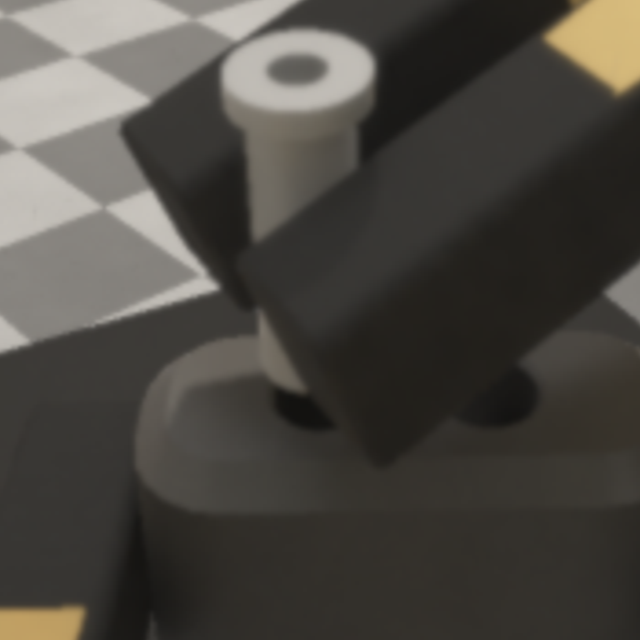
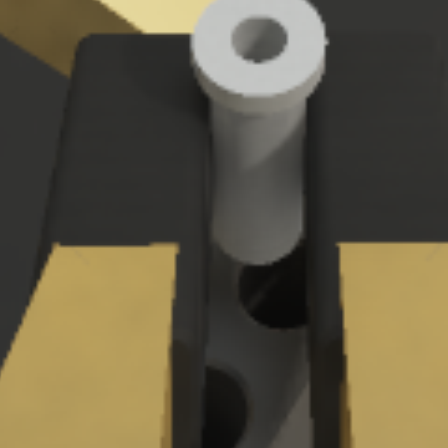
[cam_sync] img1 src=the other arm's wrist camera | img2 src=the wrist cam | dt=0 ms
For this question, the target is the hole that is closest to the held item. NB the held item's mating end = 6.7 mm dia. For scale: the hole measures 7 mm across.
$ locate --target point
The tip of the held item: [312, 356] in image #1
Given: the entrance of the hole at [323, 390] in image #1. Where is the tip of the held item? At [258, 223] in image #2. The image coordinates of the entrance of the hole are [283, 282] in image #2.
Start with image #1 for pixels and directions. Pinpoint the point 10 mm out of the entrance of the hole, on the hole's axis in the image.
[317, 274]
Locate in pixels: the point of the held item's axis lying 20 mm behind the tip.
[299, 100]
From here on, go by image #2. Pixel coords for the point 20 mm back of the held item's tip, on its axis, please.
[259, 59]
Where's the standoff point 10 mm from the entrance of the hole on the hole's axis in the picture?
[285, 208]
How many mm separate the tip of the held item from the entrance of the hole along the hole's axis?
5.3 mm
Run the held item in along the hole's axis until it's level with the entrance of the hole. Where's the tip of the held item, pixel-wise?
[257, 261]
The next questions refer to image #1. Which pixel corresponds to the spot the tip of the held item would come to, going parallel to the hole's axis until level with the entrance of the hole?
[316, 417]
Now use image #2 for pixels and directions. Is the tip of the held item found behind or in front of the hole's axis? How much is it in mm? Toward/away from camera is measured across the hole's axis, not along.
Behind, 1.7 mm
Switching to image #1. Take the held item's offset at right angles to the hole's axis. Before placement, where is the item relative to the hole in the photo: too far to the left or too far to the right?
It's too far to the left.
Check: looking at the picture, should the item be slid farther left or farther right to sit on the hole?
Farther right
